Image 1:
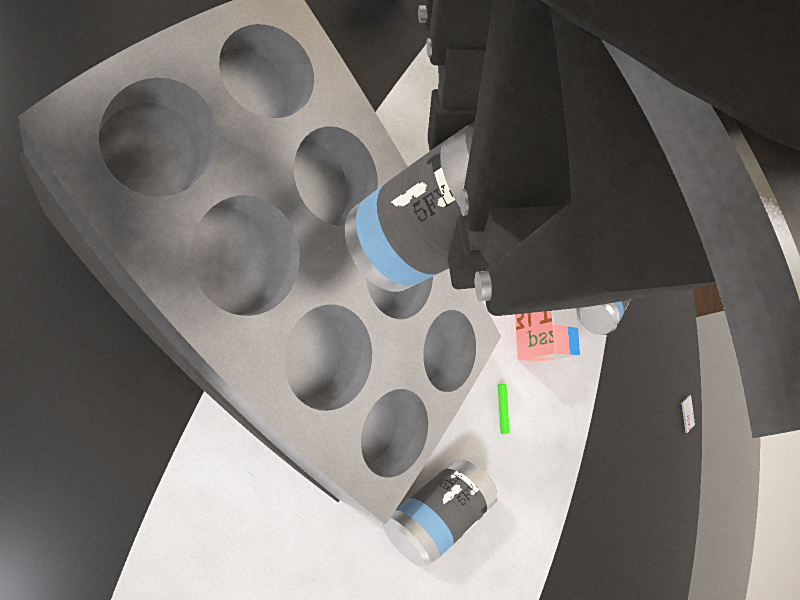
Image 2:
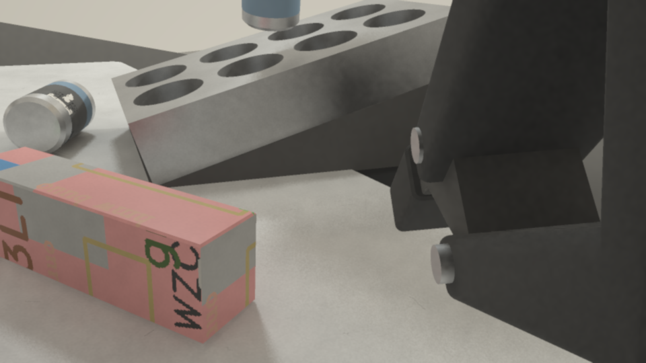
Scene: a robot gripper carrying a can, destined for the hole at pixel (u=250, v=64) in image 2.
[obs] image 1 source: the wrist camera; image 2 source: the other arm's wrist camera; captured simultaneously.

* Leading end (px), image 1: [379, 248]
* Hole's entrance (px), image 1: [401, 272]
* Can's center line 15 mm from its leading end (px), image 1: [415, 226]
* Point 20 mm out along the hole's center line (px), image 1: [444, 269]
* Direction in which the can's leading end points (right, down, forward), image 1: [-0.68, 0.32, 0.66]
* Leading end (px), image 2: [270, 22]
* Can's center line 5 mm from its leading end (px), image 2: [270, 12]
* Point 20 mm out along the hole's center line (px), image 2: [238, 23]
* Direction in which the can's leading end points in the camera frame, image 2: [-0.09, 0.81, 0.58]
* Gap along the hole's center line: 13.9 mm
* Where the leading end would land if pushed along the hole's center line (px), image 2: [277, 49]
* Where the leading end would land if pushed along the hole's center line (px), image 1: [351, 252]
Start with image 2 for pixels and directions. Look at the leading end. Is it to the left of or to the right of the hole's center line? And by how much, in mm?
15.0 mm right
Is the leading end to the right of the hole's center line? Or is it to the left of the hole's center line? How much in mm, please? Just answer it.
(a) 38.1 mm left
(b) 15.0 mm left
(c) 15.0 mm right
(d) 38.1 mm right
c
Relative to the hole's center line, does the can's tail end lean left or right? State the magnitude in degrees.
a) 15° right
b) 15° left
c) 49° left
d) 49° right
a
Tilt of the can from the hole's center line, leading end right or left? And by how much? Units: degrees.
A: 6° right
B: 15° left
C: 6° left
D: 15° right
B
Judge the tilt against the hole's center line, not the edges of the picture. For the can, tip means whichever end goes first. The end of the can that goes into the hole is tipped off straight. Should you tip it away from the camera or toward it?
toward
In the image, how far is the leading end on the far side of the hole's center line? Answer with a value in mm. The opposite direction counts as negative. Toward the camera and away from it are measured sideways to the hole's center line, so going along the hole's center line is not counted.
17.2
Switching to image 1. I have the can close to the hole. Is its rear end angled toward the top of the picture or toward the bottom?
Top
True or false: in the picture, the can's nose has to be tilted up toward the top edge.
True
